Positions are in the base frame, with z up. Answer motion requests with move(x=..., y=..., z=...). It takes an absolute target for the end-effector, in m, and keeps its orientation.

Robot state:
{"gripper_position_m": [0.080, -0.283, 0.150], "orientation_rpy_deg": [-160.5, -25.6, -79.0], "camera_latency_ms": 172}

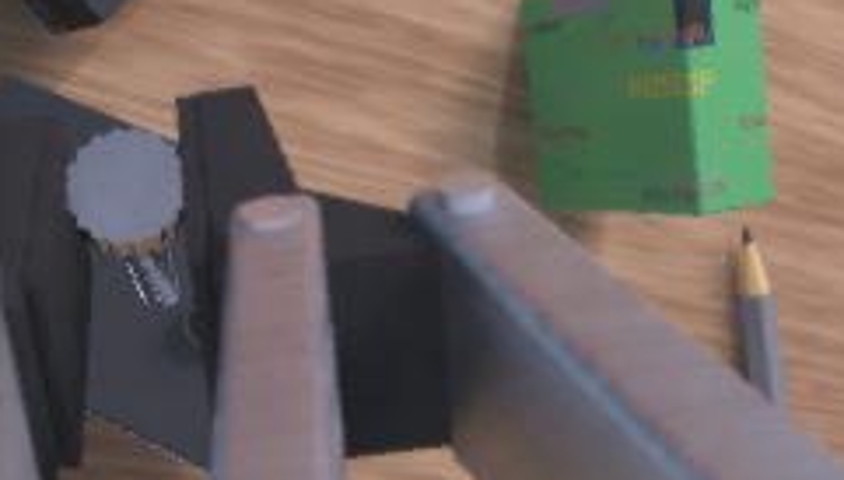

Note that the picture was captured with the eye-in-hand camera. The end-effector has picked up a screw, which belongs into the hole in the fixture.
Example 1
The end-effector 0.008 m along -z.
move(x=0.080, y=-0.283, z=0.142)
